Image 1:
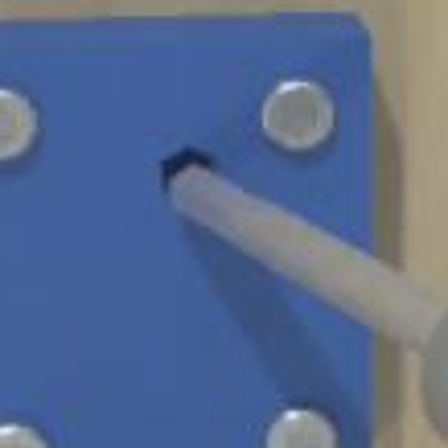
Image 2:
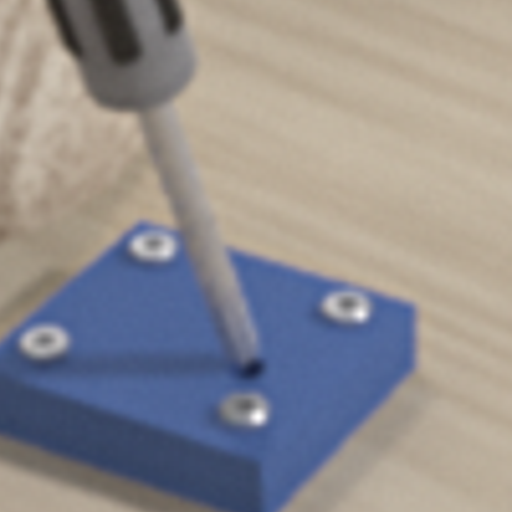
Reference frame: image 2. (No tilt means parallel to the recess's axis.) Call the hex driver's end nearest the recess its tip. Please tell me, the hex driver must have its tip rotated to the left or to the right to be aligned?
To the left.
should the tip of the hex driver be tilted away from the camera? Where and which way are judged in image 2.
no
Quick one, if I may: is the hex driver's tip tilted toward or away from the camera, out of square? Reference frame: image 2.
Away
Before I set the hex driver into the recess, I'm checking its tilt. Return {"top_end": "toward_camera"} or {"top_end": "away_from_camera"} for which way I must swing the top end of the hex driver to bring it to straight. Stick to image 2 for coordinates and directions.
{"top_end": "away_from_camera"}
